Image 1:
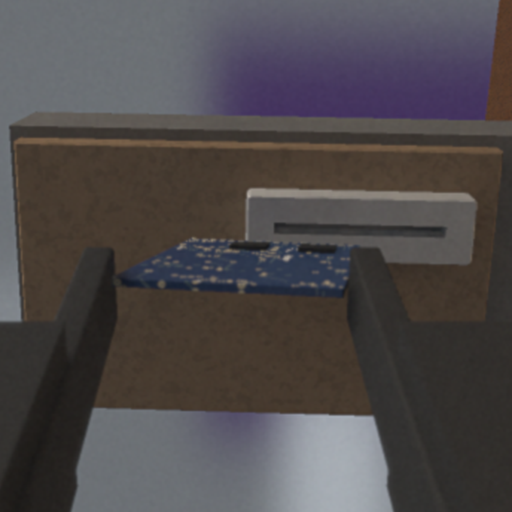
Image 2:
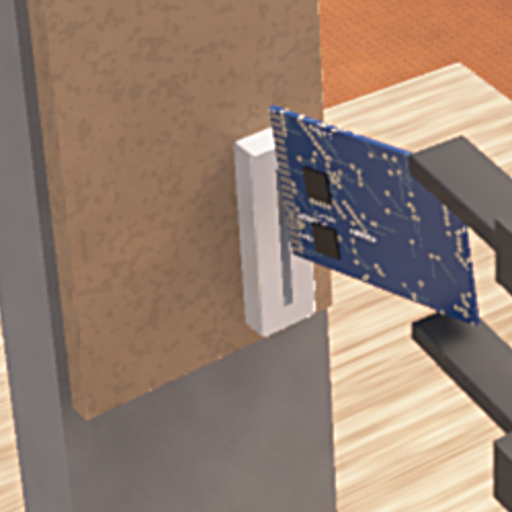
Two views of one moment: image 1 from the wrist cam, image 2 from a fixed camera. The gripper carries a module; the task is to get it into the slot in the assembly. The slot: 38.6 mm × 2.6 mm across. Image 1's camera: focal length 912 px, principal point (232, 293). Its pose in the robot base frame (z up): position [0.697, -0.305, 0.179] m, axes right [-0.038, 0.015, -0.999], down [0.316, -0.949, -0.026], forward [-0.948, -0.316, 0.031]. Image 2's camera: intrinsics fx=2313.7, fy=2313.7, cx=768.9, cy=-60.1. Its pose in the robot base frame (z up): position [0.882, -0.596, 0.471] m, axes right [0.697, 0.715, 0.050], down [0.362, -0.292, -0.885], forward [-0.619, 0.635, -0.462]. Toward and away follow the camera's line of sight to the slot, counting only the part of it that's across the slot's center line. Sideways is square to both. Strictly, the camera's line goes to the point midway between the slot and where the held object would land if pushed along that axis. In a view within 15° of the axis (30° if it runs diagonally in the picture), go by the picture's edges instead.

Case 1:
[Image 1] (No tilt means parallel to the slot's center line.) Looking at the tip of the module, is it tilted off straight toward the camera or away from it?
Away
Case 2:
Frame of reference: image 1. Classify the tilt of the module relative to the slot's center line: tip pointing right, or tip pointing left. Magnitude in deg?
right, 6 degrees
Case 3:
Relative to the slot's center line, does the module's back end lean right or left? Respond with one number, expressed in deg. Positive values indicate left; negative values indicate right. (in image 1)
6
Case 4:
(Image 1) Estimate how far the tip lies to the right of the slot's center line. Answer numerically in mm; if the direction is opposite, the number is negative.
-19.3
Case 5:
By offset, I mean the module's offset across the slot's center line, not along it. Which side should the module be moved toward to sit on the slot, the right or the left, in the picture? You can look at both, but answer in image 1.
right
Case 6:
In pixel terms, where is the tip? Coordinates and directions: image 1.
(274, 245)
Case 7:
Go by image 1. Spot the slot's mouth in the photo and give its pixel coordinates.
(359, 230)
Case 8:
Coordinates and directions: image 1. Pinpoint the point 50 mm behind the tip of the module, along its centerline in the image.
(233, 279)
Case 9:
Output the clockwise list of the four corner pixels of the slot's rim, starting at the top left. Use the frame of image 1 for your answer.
(273, 222), (447, 226), (446, 238), (273, 233)
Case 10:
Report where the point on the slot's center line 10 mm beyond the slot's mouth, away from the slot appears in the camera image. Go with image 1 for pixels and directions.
(364, 242)
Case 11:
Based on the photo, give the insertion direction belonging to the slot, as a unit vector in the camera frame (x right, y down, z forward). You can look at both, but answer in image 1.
[0.04, -0.32, 0.95]
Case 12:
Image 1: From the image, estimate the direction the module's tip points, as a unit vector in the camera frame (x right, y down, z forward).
[0.18, -0.17, 0.97]
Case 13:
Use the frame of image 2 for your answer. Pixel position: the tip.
(282, 180)
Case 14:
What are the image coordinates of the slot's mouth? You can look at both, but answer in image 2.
(284, 237)
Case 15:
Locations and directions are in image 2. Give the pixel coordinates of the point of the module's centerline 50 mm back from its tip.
(439, 238)
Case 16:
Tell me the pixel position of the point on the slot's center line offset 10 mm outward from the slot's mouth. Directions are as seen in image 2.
(309, 256)
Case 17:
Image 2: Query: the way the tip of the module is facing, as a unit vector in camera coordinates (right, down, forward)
[-0.79, -0.18, 0.58]
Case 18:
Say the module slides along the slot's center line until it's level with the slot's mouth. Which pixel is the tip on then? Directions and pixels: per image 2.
(270, 171)
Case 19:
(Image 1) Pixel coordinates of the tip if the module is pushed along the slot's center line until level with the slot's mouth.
(273, 239)
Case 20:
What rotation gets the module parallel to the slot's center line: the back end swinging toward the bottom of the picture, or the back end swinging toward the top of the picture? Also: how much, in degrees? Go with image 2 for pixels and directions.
down, 12 degrees
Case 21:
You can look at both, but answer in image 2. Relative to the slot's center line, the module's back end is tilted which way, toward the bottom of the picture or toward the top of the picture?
up
